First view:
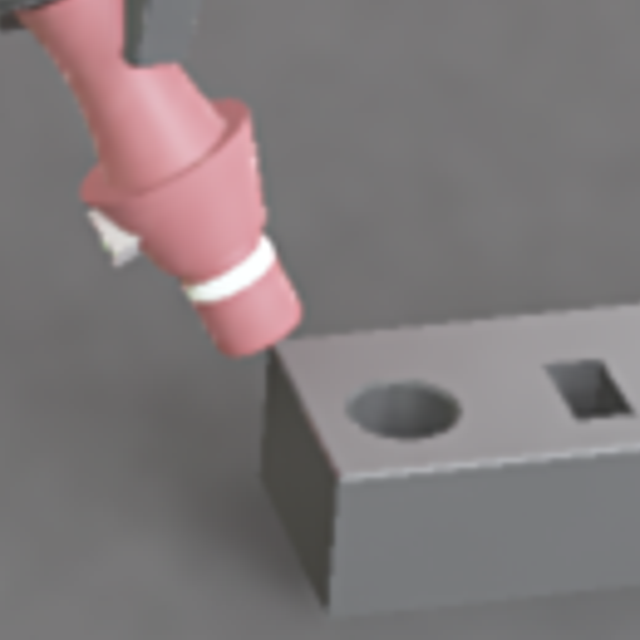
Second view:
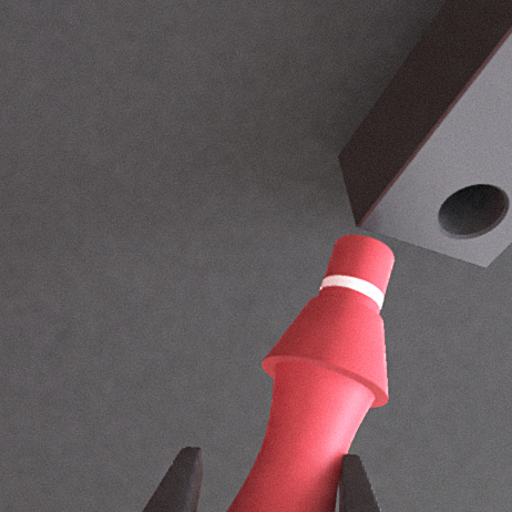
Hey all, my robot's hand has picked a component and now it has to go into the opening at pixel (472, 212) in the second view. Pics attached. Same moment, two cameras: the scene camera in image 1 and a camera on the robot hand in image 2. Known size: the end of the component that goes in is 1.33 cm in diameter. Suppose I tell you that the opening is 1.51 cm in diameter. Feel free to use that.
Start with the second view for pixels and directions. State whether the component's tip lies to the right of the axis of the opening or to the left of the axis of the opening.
Left
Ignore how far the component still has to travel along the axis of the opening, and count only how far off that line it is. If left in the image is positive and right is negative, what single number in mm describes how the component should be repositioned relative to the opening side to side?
-24.5 mm
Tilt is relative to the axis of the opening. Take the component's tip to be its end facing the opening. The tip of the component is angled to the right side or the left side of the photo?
It is angled to the right side.
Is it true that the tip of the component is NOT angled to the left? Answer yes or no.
yes
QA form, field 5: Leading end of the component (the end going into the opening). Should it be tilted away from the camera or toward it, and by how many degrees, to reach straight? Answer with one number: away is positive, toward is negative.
8.1°
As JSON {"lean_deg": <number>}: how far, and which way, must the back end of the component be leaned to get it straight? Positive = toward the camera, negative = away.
{"lean_deg": 8.1}
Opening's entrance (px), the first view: (402, 408)
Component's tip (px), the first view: (260, 331)
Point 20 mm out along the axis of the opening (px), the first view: (414, 286)
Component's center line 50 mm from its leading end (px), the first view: (102, 39)
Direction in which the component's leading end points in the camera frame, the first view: [0.50, 0.78, 0.38]
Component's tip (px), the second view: (365, 250)
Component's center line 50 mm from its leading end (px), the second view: (296, 474)
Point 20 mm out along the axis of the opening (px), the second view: (499, 281)
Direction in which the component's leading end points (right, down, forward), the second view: [0.27, -0.89, 0.37]
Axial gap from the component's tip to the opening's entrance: 3.4 mm
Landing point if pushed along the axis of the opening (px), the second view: (362, 238)
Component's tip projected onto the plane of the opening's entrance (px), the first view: (259, 351)
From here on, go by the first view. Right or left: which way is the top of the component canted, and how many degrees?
Left, 29.6 degrees
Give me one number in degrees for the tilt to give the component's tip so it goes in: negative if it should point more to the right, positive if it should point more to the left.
+29.6°
